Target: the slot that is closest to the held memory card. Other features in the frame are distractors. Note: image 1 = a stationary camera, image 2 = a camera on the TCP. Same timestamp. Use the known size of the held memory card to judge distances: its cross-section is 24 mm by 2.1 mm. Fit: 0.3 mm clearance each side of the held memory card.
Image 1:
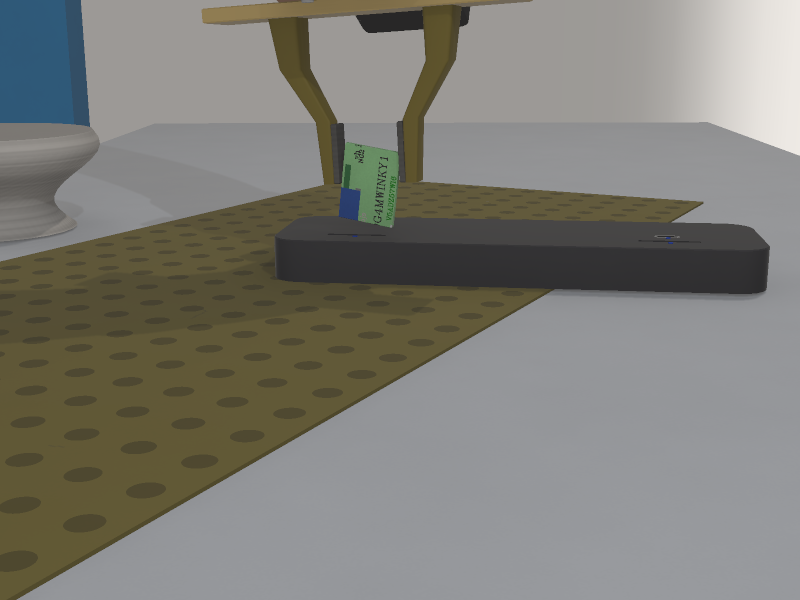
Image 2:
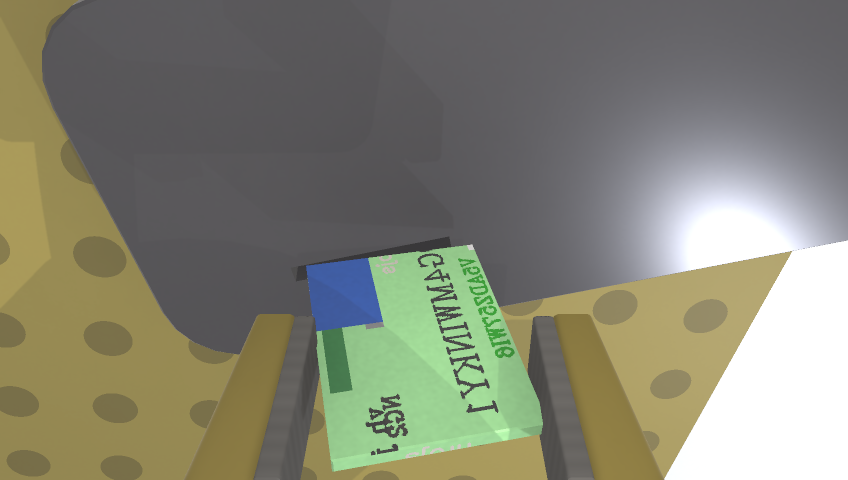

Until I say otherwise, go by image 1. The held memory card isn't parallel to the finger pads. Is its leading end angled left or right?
left
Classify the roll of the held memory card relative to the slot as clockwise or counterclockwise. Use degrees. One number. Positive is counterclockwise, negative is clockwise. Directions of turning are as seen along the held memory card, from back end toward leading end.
-11
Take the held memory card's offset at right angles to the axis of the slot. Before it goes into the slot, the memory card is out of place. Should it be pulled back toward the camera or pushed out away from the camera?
Pulled back
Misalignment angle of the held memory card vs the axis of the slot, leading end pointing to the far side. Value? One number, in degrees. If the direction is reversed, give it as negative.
+8
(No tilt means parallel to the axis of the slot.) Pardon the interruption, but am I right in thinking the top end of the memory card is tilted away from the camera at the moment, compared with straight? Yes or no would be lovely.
No
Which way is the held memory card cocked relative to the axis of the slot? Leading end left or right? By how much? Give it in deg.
left, 6 degrees
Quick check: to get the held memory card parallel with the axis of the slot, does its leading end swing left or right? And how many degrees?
right, 6 degrees
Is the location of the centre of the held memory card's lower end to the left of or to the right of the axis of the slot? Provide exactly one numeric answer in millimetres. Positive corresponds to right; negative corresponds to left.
+3.9
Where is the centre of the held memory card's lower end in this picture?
[365, 221]
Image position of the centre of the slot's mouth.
[356, 234]
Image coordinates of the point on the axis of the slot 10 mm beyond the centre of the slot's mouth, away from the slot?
[356, 211]
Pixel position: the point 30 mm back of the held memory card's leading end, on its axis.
[373, 152]
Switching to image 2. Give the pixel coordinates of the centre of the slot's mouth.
[371, 259]
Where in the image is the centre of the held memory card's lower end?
[390, 259]
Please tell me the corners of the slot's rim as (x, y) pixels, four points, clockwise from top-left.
[290, 267], [449, 236], [452, 250], [295, 281]
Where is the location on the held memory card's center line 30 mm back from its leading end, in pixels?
[438, 432]
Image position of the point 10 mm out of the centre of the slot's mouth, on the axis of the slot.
[371, 300]
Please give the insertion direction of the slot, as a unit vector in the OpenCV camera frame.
[-0.06, -0.56, 0.83]
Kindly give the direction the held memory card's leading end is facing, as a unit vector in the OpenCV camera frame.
[-0.21, -0.61, 0.76]
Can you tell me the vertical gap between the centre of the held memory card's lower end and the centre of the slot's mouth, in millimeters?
5.1 mm
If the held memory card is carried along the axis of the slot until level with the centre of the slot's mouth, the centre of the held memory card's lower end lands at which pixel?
[389, 239]
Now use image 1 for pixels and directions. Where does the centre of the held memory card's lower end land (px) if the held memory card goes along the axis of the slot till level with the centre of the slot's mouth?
[366, 233]
